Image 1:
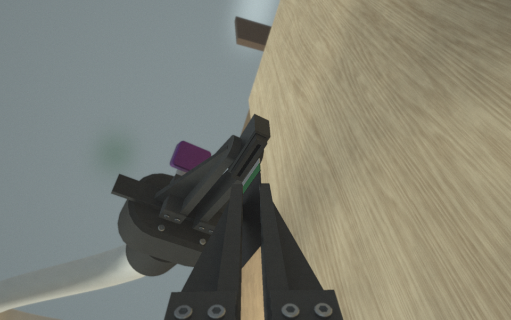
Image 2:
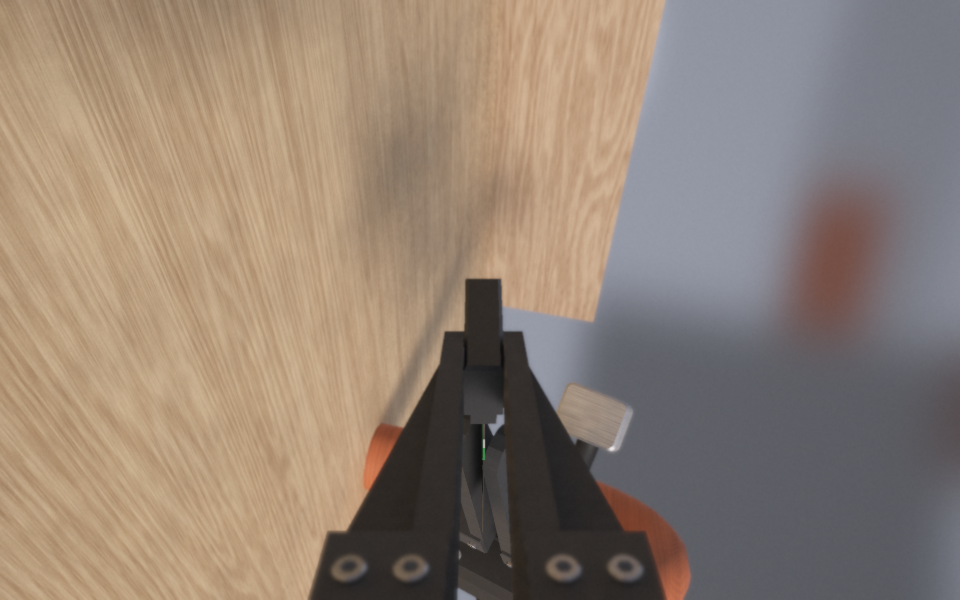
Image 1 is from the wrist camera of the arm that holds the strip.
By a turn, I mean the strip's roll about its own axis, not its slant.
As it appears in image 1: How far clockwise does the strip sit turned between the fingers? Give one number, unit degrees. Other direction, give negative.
29

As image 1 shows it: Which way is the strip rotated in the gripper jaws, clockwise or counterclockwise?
Clockwise

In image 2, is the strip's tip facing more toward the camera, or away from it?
Toward

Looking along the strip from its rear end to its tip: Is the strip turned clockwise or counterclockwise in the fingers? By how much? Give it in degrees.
Clockwise, 29°

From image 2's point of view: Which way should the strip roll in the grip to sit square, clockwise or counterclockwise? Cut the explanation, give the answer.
Clockwise
